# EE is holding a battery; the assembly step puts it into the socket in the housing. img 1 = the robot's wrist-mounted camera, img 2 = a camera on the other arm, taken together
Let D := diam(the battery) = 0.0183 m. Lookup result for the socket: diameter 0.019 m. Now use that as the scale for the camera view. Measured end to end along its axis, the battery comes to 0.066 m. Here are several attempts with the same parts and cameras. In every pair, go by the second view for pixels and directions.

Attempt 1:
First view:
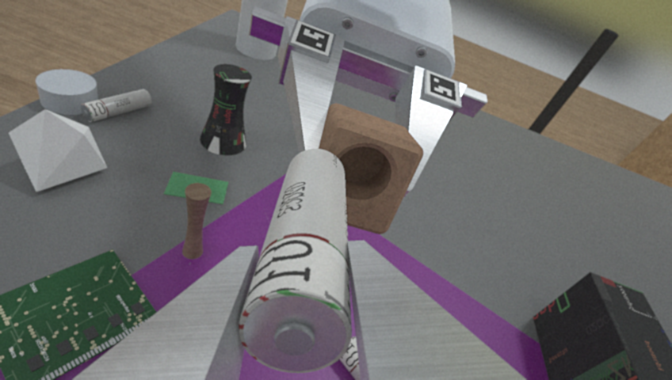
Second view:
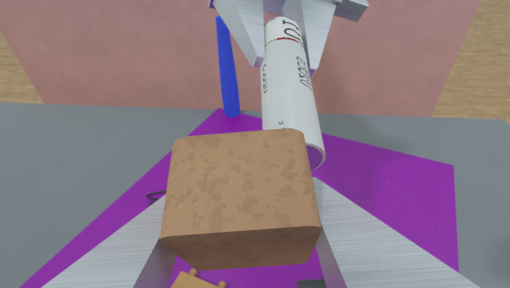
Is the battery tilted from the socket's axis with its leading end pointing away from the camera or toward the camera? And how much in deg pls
2 degrees toward

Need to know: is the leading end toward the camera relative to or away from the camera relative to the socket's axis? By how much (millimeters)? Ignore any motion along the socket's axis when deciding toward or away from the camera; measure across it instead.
5 mm away
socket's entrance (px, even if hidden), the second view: (244, 158)
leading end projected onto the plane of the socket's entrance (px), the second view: (294, 162)
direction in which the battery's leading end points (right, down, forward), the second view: [0.01, 0.81, -0.59]
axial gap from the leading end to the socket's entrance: 1 mm

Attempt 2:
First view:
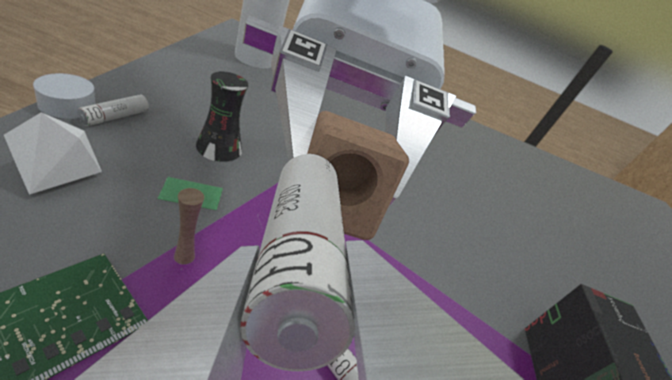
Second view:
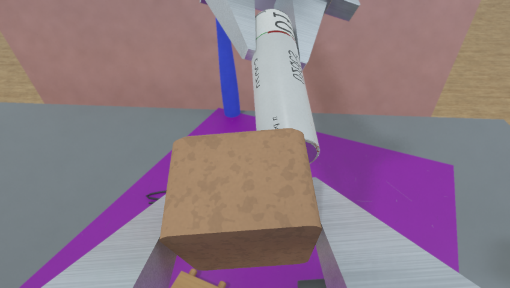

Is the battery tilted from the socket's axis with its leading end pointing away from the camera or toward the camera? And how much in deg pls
0 degrees

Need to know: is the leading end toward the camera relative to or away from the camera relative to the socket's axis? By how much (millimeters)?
4 mm away
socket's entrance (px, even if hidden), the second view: (244, 158)
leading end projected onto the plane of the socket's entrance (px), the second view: (289, 161)
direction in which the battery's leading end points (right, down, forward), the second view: [0.05, 0.82, -0.57]
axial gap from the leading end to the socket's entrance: 2 mm

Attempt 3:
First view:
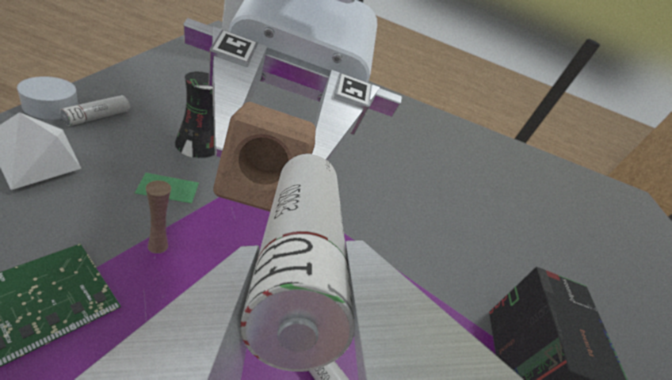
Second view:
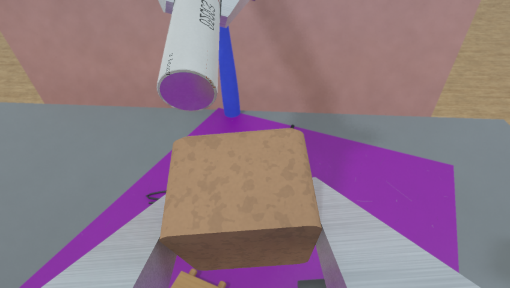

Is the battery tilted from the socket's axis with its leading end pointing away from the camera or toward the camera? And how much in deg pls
0 degrees

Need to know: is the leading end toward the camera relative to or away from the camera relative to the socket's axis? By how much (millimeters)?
4 mm toward
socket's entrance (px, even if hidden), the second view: (244, 158)
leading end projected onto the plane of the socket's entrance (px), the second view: (180, 150)
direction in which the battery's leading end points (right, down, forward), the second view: [0.05, 0.82, -0.57]
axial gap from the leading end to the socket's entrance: 21 mm

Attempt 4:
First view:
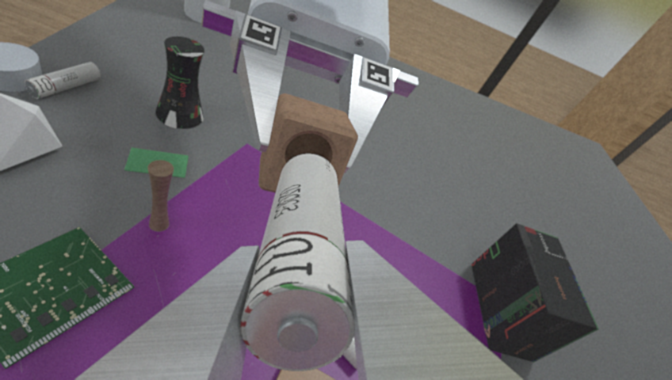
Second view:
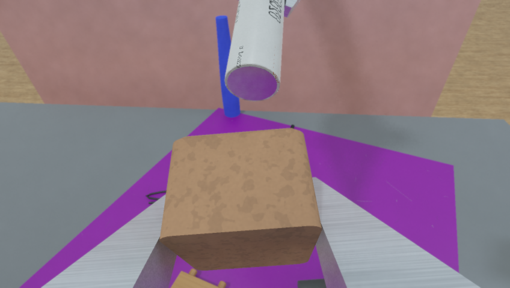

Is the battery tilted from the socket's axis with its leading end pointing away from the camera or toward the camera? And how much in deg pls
5 degrees away

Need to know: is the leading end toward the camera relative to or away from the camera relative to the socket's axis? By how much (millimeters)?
4 mm toward
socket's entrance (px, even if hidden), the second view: (244, 158)
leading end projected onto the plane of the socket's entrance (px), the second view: (256, 151)
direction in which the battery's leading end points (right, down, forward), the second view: [-0.09, 0.87, -0.49]
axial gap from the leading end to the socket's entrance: 26 mm

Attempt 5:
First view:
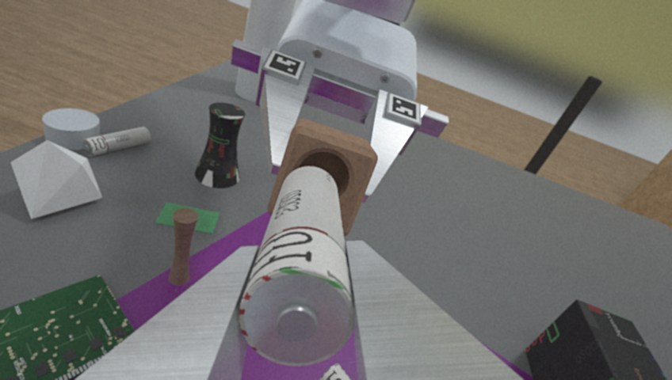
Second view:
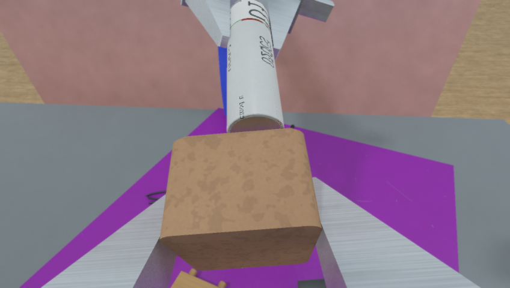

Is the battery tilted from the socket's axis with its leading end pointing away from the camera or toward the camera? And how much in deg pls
0 degrees

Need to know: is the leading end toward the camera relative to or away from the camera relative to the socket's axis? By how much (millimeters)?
3 mm away
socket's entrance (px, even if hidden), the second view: (244, 158)
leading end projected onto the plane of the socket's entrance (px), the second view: (257, 163)
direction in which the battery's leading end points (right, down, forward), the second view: [0.05, 0.82, -0.57]
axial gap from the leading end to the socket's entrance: 11 mm
